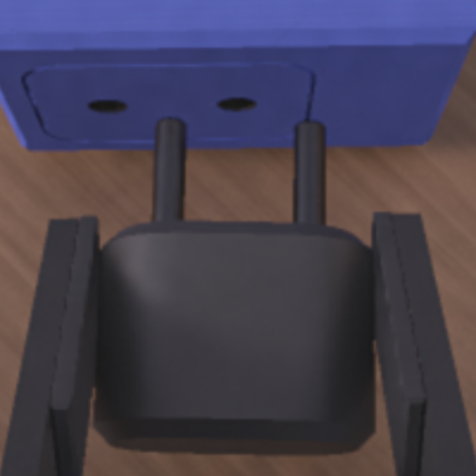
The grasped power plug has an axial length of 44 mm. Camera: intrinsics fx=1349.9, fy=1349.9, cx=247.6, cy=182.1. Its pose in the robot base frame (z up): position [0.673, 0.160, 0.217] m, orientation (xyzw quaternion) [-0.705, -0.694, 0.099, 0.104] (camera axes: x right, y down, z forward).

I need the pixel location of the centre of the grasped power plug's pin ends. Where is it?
(240, 122)
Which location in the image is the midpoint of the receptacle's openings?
(172, 105)
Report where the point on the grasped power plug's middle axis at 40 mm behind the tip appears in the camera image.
(234, 415)
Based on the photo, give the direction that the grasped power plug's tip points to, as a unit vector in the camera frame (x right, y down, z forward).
[0.02, -0.96, 0.29]
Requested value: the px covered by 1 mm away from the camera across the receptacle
2.3
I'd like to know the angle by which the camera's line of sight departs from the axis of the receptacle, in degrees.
70°
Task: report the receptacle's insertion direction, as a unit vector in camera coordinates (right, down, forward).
[-0.02, -0.96, 0.28]
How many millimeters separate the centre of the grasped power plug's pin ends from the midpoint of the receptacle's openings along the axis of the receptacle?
6.9 mm
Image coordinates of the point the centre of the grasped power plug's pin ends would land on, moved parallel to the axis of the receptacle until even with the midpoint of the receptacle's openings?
(239, 75)
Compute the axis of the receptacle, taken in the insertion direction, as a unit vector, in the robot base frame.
[-1.00, 0.00, 0.00]
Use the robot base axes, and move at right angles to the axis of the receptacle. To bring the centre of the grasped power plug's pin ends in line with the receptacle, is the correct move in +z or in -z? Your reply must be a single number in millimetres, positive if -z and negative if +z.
11.8
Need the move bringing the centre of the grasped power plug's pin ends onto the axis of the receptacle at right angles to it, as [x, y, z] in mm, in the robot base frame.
[0.0, -9.9, -11.8]
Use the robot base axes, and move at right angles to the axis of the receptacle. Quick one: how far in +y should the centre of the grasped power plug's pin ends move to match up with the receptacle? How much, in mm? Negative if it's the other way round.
-9.9
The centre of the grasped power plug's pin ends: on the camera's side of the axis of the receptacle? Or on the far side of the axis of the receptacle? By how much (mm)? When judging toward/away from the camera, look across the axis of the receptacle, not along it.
Camera's side, 12.1 mm
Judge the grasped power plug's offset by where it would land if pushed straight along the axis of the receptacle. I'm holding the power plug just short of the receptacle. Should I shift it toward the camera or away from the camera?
I should shift it away from the camera.
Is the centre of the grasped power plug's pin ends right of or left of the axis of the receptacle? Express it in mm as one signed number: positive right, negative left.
9.7
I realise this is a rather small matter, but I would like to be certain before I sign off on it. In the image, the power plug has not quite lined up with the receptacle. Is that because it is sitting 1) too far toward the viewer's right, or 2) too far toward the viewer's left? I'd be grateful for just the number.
1
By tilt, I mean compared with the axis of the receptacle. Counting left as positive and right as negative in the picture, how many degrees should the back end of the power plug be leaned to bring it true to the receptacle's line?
-2°
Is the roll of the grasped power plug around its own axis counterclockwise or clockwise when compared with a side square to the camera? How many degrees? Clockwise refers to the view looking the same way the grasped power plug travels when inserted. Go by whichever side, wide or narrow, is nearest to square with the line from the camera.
0°
